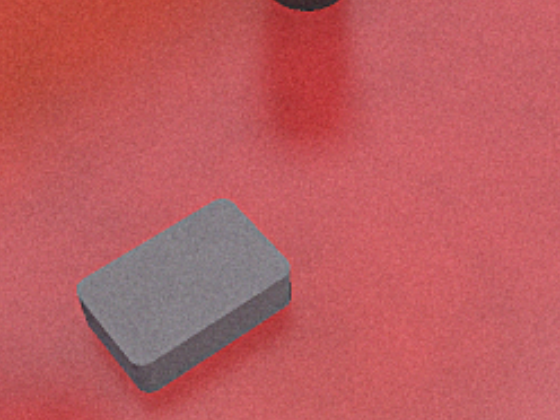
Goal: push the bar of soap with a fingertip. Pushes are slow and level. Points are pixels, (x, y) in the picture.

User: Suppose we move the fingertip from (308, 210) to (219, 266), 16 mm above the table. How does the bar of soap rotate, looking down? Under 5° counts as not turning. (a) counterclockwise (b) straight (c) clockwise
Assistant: b
